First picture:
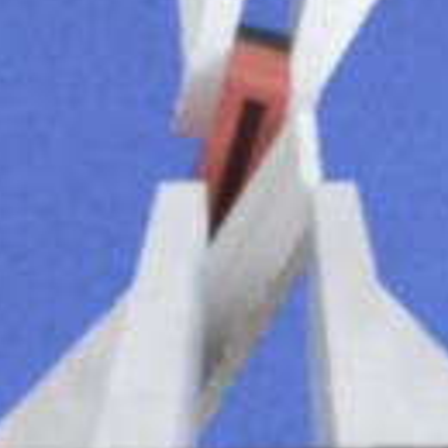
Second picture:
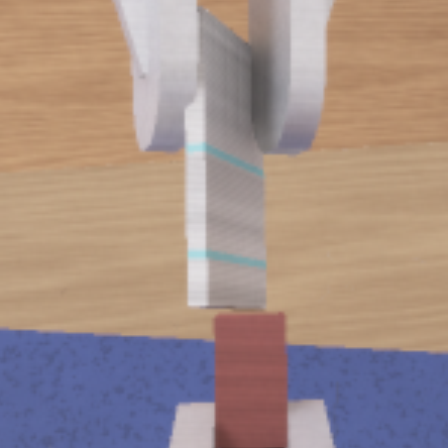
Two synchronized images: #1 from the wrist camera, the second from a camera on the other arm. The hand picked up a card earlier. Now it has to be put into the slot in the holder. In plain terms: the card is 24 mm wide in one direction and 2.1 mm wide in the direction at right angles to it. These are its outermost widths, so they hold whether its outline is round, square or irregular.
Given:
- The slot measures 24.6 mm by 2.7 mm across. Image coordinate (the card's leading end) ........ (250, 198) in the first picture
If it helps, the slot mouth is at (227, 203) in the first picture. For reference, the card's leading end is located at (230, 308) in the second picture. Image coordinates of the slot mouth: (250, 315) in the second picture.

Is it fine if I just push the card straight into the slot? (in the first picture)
No. Twist the card 16 deg anticlockwise, as seen from its rear end. Shift the card 2.5 mm to the left and 1.1 mm away from the viewer. Then push it straight in.

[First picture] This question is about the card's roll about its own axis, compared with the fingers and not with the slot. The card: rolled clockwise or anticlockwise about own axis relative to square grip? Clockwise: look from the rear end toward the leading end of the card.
clockwise
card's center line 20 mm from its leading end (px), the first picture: (249, 277)
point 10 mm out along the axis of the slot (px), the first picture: (225, 240)
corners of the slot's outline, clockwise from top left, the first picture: (243, 99), (267, 105), (212, 303), (189, 298)
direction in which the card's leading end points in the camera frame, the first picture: [-0.10, -0.26, 0.96]
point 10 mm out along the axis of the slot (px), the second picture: (249, 228)
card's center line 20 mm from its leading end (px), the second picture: (227, 134)
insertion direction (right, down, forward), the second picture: [0.02, 0.99, -0.10]
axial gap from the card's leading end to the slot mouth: 0.8 mm
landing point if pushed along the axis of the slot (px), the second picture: (230, 315)
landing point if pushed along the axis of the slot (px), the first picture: (250, 195)

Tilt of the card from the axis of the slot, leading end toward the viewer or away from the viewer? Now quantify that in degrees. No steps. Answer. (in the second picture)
0 deg
